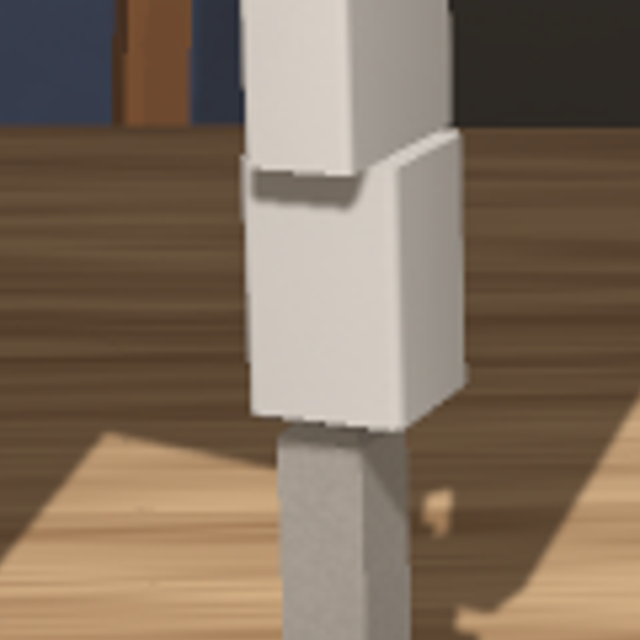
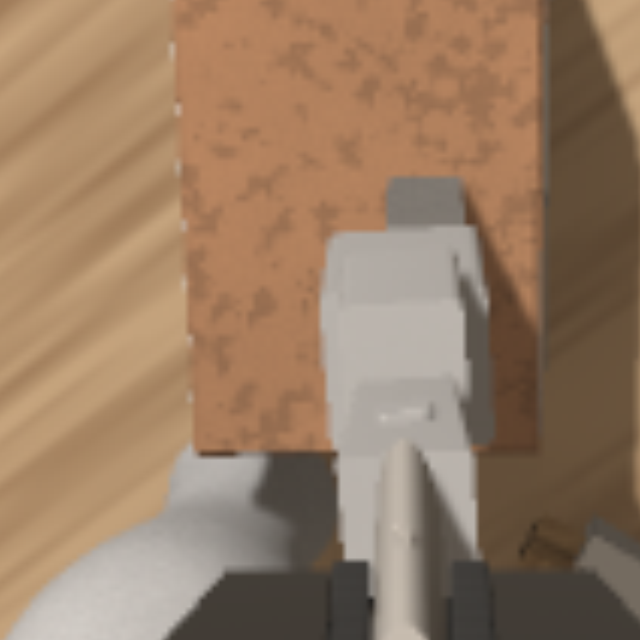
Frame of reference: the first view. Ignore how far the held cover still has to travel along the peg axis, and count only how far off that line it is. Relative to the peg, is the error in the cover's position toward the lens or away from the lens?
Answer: Toward the lens

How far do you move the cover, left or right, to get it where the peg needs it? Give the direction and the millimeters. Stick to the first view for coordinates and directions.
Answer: 1.5 mm left

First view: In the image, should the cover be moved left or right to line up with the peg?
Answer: Left
